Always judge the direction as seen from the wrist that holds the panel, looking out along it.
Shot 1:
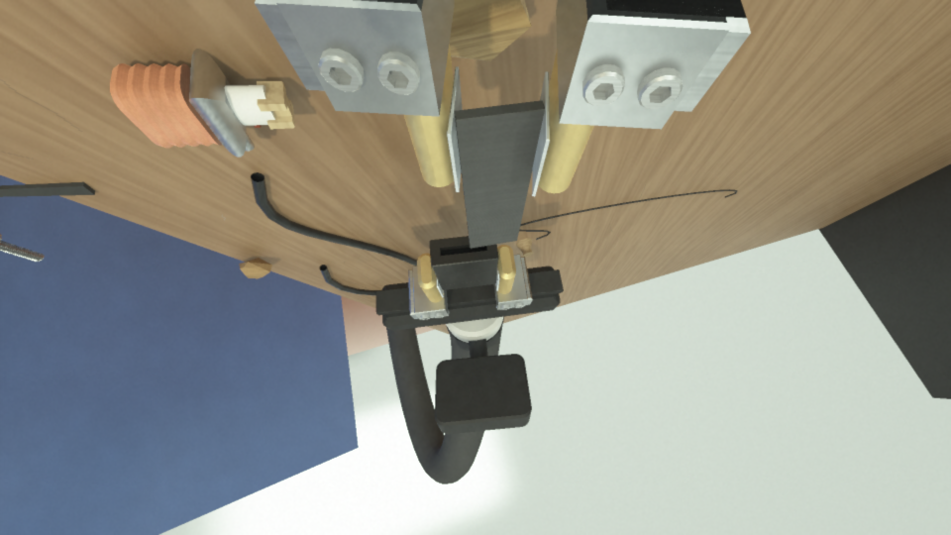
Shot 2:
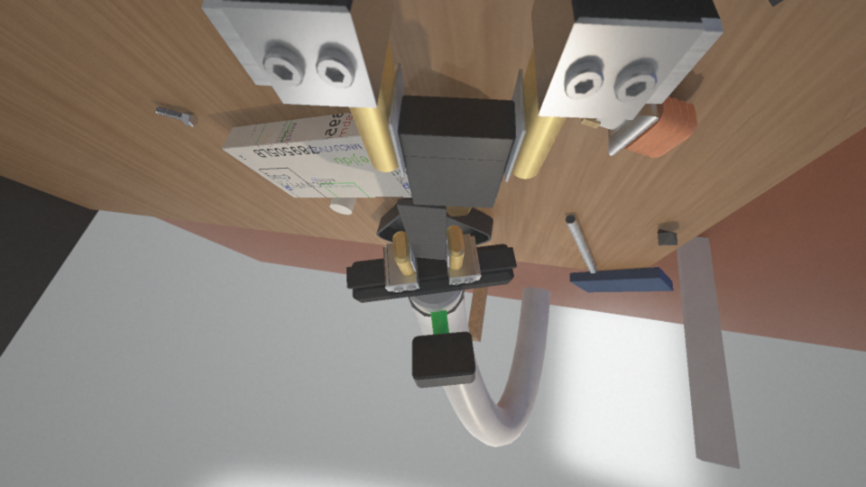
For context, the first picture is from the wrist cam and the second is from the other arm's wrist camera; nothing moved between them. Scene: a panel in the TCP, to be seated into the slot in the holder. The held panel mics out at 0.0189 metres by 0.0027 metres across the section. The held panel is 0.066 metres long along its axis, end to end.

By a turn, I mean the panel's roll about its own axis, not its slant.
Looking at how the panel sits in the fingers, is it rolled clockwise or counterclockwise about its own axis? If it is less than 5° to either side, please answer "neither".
Counterclockwise
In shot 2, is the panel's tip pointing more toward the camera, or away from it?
Toward
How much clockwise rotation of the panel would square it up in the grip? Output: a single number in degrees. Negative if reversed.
13
